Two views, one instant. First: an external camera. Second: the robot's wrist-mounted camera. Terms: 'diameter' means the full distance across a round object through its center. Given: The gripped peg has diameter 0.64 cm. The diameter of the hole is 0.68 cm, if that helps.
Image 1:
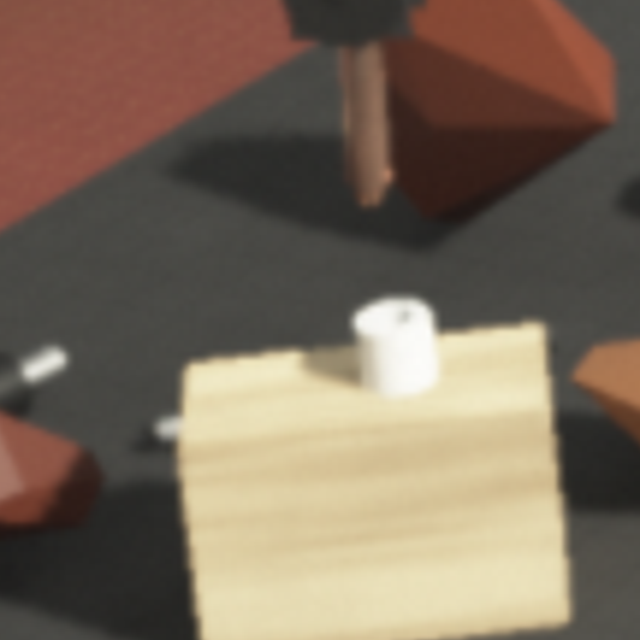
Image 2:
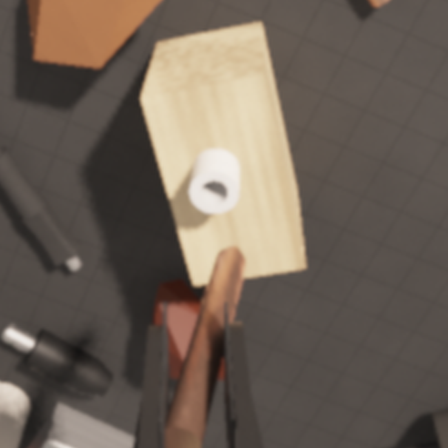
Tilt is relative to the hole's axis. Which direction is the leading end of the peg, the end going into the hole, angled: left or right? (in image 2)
right

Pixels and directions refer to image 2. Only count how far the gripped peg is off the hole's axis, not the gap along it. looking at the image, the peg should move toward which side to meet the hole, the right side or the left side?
the left side

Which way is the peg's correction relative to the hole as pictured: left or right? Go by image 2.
Left
